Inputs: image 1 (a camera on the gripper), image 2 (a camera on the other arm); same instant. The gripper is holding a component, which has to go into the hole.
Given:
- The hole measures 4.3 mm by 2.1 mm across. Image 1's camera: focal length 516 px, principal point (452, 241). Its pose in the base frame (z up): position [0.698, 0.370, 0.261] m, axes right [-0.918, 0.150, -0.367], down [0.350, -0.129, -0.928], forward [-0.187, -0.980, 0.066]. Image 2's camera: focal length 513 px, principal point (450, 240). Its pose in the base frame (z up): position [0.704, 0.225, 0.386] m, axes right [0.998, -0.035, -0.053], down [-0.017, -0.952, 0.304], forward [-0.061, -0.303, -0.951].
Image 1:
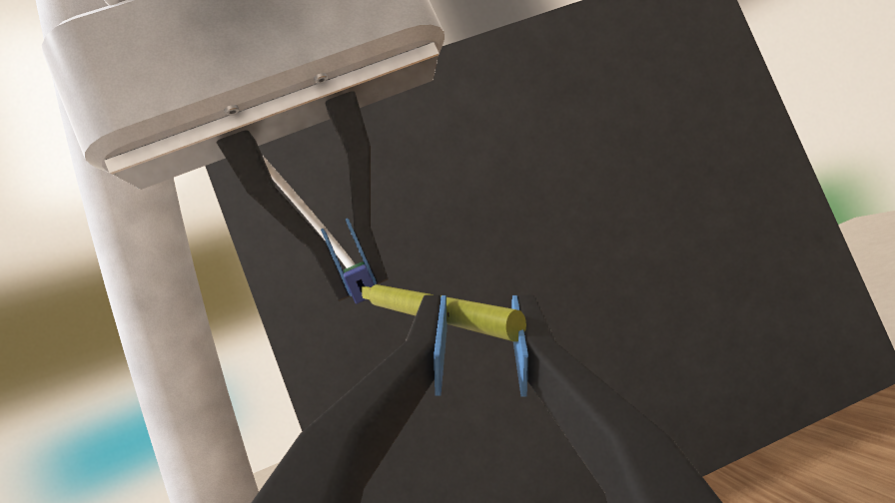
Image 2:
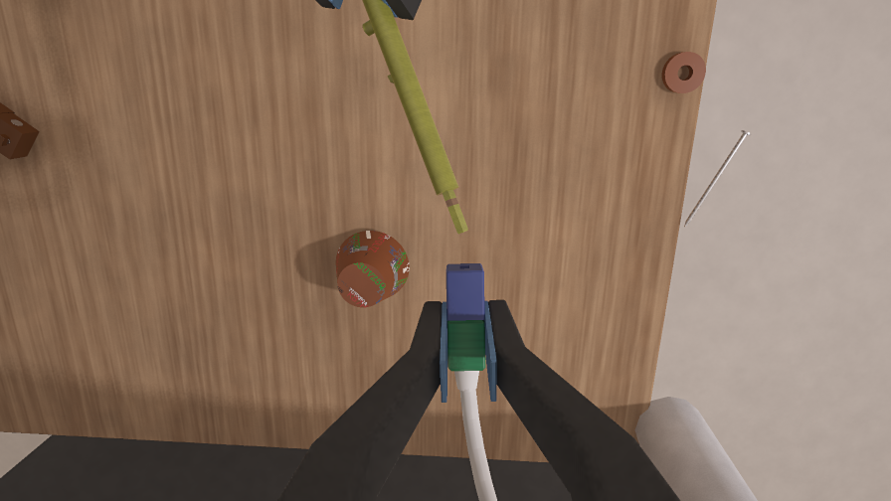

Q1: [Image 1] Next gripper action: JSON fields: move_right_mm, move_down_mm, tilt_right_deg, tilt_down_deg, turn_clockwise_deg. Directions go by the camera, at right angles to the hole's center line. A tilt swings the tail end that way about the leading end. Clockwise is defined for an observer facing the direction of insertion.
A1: {"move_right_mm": -0.6, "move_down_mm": -1.1, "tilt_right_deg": -20, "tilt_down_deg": 2, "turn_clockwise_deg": -20}
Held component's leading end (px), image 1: (363, 292)
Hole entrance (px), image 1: (361, 285)
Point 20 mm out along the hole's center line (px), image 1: (363, 294)
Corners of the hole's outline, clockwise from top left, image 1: (356, 281), (361, 279), (366, 290), (360, 292)
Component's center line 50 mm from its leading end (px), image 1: (439, 308)
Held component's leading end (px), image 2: (463, 232)
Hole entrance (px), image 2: (464, 267)
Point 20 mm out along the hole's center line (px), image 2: (462, 182)
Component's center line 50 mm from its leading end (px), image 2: (388, 36)
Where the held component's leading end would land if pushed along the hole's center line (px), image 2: (464, 266)
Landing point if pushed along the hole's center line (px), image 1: (362, 288)

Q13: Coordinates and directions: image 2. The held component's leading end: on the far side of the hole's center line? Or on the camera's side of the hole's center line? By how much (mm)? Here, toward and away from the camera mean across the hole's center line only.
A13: Far side, 1 mm

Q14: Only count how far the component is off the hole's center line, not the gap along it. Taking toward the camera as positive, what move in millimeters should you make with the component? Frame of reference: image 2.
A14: 1 mm
